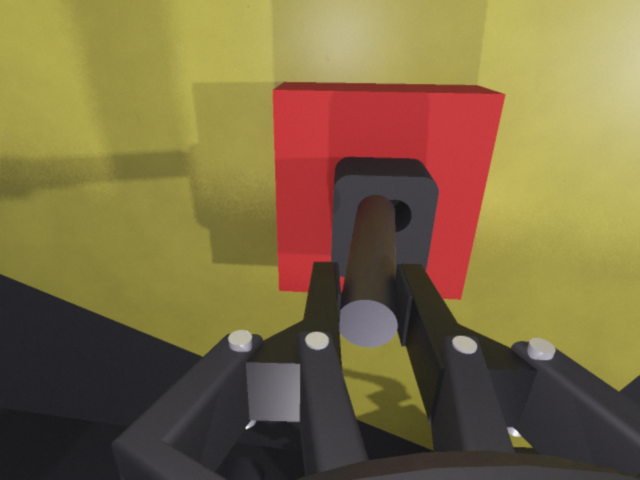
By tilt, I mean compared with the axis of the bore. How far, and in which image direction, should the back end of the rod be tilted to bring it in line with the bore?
6.2° to the right

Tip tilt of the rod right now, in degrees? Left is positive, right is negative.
-6.2°

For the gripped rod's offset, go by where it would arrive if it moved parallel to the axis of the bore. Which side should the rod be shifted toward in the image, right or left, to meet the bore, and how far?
Right, 6.8 mm

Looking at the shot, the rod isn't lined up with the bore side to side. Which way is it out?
Left

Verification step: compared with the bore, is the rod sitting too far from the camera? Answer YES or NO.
NO

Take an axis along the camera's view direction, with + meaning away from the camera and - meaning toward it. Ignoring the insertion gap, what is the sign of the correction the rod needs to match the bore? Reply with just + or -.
+

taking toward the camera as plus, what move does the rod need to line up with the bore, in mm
-11.1 mm
